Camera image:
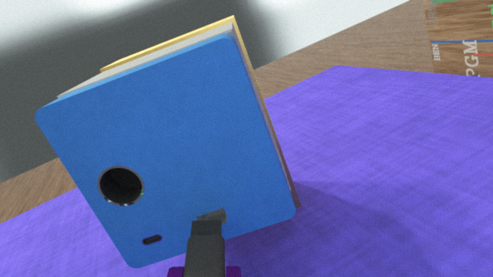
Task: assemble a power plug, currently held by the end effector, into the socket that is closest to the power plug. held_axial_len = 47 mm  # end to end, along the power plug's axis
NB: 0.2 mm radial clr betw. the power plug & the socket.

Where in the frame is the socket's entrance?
(213, 219)

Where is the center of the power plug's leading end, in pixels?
(207, 226)

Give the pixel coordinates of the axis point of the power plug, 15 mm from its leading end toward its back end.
(205, 251)

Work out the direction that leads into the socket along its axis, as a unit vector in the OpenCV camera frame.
[-0.04, -0.37, 0.93]

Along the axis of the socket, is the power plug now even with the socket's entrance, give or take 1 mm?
No

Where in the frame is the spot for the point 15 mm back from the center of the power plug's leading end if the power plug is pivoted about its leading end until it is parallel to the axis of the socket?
(204, 249)

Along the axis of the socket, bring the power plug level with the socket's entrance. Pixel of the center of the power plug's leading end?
(207, 220)

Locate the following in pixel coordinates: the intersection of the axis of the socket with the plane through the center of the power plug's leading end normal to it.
(212, 226)

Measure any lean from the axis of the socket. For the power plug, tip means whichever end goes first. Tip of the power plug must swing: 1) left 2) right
2

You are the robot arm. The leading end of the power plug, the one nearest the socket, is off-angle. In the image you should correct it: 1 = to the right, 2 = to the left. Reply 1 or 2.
1

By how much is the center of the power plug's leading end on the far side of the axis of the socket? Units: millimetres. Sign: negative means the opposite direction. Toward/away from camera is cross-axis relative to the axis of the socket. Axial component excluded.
1

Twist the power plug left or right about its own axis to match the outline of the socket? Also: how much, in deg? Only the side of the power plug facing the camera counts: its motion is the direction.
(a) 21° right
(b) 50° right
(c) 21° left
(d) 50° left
c

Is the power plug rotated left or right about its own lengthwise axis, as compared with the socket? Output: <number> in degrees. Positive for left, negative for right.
-21
